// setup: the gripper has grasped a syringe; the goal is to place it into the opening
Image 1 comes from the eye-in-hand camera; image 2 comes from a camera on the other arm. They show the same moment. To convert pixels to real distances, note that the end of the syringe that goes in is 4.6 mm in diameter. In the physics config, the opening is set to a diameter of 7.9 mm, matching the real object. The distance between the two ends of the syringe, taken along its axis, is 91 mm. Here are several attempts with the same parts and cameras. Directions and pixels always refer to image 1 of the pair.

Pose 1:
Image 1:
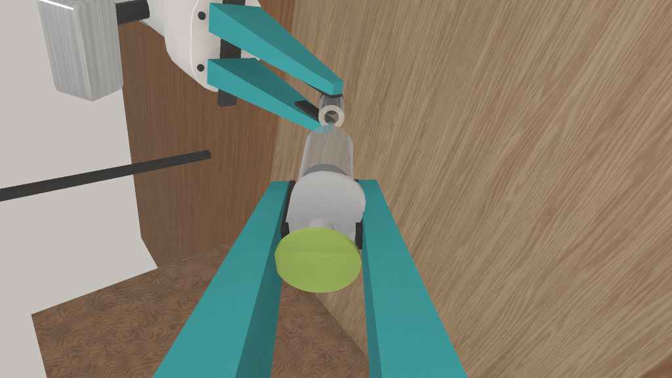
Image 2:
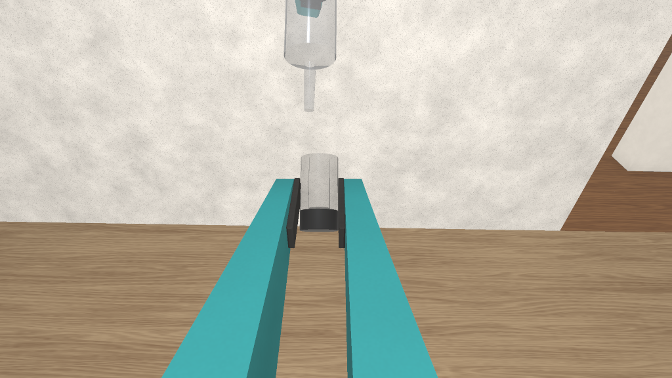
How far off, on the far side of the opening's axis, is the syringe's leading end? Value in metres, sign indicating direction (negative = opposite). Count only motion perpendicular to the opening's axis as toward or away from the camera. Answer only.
-0.0042

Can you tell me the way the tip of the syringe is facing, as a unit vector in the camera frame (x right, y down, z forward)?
[0.03, -0.57, 0.82]

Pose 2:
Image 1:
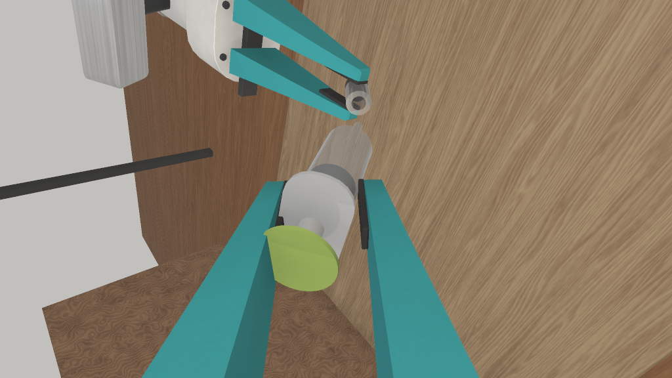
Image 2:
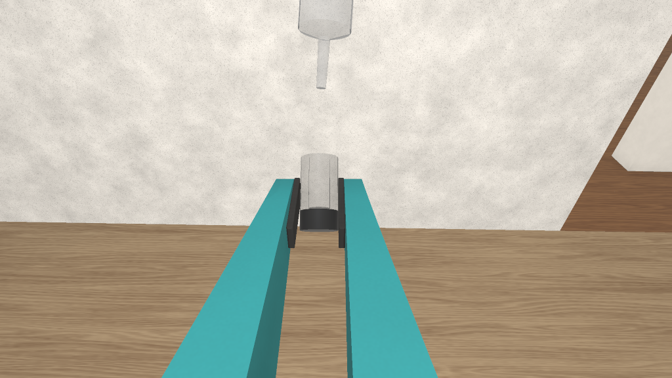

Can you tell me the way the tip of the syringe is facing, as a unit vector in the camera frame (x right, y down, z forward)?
[0.24, -0.56, 0.79]

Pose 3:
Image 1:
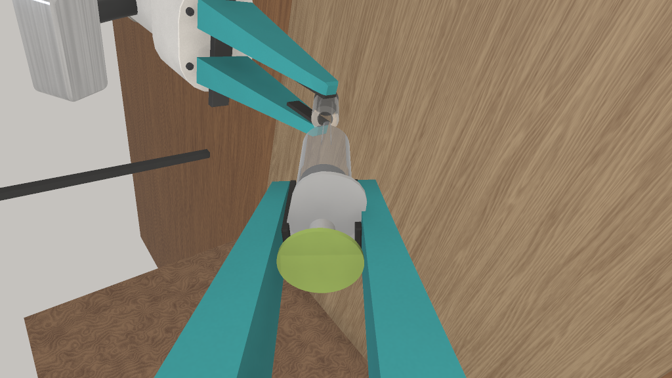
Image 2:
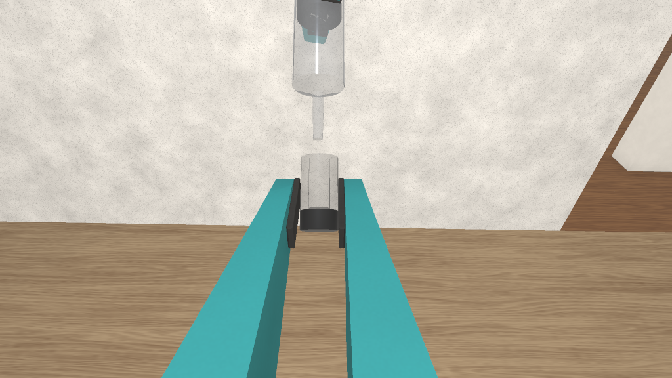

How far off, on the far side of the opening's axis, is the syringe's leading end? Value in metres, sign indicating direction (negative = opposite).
-0.0006

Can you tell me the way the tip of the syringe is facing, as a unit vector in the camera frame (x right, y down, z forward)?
[0.00, -0.57, 0.82]

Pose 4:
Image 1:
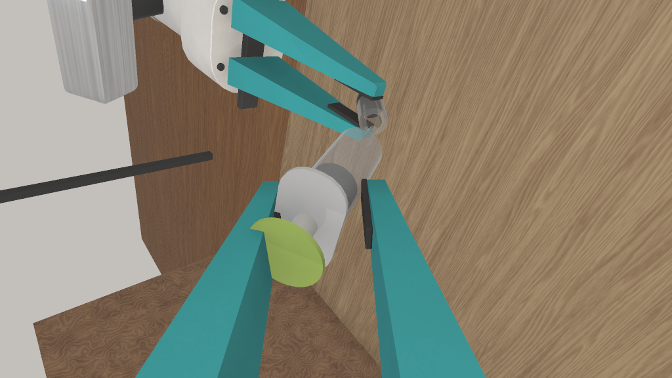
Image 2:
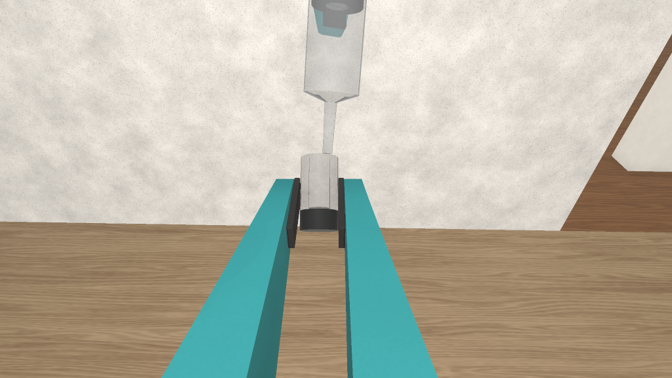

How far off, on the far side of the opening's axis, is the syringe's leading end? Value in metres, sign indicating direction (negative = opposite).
0.0028

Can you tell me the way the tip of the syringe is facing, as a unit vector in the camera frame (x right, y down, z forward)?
[0.36, -0.52, 0.77]

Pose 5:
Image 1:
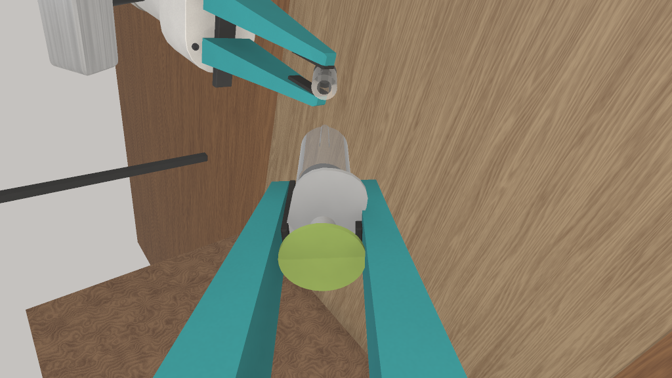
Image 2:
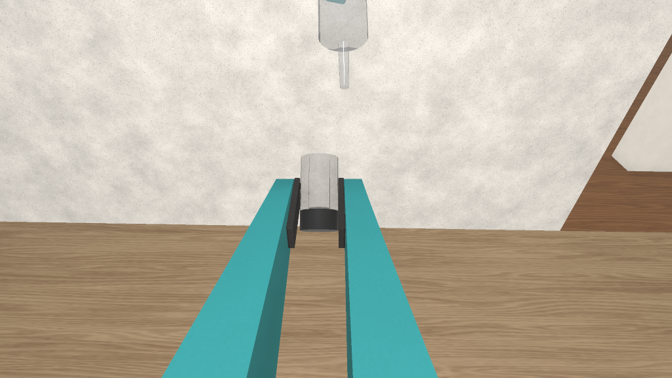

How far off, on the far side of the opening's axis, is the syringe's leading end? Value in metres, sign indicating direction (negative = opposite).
0.0099

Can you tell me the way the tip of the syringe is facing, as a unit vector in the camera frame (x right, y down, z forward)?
[-0.02, -0.55, 0.84]
